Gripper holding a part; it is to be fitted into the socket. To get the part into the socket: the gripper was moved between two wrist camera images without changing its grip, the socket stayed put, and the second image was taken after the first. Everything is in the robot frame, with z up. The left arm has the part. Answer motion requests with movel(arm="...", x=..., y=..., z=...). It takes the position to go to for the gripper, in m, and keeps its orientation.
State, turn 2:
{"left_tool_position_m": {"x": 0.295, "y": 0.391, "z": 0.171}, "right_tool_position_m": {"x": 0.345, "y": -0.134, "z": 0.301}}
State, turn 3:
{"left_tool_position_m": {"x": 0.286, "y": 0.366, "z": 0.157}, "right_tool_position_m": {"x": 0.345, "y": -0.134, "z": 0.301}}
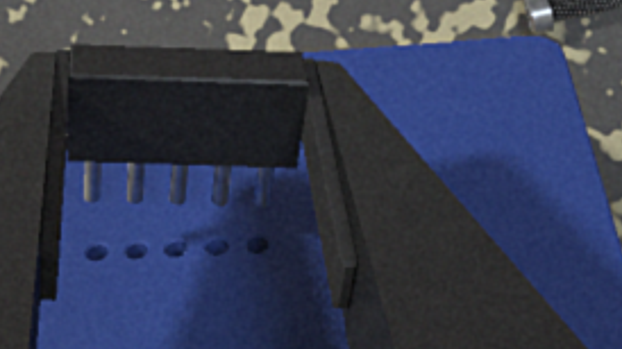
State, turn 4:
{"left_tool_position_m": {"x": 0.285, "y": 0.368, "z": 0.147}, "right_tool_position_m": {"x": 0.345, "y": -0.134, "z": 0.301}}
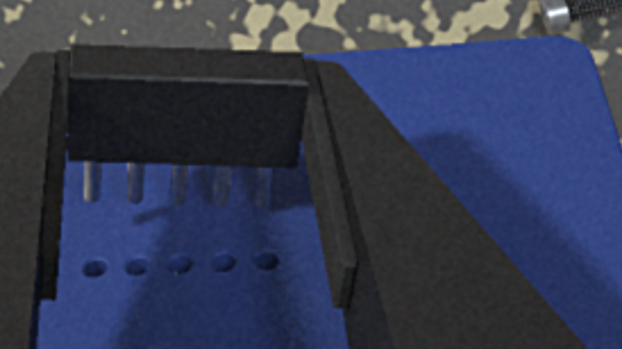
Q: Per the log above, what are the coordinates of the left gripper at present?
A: {"x": 0.285, "y": 0.368, "z": 0.147}

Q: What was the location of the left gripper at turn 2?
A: {"x": 0.295, "y": 0.391, "z": 0.171}
